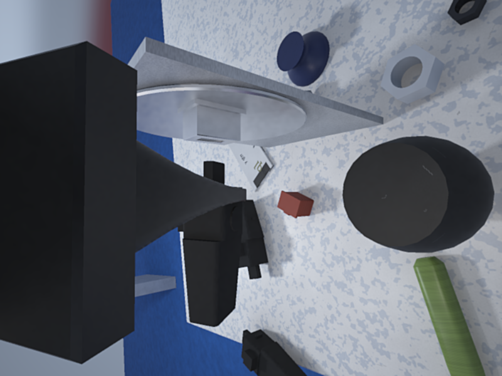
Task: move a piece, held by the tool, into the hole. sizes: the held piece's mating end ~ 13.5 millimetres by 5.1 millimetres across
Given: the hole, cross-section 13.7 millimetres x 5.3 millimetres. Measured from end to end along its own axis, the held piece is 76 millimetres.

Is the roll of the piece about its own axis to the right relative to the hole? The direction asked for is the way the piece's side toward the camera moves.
Yes

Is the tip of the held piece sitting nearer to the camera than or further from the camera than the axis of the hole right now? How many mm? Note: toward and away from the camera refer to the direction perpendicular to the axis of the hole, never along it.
Can't tell exactly from this view: somewhere between 6.0 mm nearer and 5.0 mm further. I'd look again from closer, or from another side.

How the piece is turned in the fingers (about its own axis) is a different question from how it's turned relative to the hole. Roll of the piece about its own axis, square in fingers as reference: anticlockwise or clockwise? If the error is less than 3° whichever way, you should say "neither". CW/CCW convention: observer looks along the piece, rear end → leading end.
neither

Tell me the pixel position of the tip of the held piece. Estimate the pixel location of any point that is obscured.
(214, 162)

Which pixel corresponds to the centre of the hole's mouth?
(212, 140)

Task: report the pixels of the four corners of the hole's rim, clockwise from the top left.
(196, 139), (202, 138), (226, 141), (221, 143)

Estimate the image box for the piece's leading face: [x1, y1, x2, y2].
[203, 160, 224, 163]

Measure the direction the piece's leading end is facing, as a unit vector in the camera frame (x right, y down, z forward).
[0.00, -1.00, 0.01]

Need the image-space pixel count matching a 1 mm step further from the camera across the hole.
0.4

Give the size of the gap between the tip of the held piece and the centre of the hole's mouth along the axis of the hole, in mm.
10.5

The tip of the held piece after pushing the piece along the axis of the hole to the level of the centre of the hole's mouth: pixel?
(214, 141)

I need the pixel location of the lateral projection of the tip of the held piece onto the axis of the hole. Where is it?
(212, 161)

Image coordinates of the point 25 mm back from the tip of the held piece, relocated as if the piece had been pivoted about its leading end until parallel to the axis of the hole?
(214, 212)
